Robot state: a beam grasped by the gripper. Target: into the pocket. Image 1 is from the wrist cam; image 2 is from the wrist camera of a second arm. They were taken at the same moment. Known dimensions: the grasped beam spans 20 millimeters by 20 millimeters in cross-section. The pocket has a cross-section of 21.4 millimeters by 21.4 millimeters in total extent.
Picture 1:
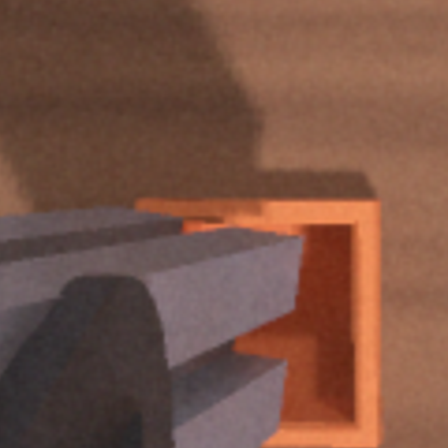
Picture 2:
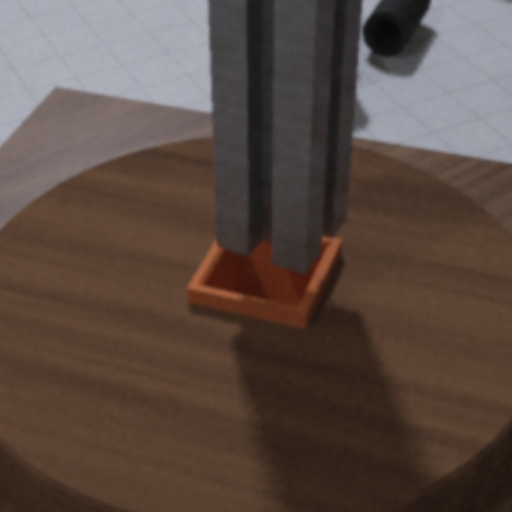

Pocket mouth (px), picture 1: (254,323)
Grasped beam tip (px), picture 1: (195,319)
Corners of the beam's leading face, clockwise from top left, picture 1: (115,206), (303,236), (278,431), (91,397)
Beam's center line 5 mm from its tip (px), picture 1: (182,323)
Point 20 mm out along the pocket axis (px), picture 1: (210,343)
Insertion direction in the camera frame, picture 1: [0.00, 0.03, 1.00]
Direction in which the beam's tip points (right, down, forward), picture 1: [0.00, 0.03, 1.00]
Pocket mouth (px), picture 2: (266,263)
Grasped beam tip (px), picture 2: (282,232)
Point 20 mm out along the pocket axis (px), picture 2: (266,185)
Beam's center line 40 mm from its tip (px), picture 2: (285,53)
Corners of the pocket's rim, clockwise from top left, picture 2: (236,225), (327,243), (298,304), (202,283)
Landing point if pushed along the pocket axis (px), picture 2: (281,270)
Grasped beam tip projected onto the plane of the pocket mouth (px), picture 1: (218,310)
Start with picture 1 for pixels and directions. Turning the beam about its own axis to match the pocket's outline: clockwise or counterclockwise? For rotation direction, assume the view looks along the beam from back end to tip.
Counterclockwise
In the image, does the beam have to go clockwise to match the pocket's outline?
No.
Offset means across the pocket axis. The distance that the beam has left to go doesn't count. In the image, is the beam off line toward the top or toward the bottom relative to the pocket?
Toward the top
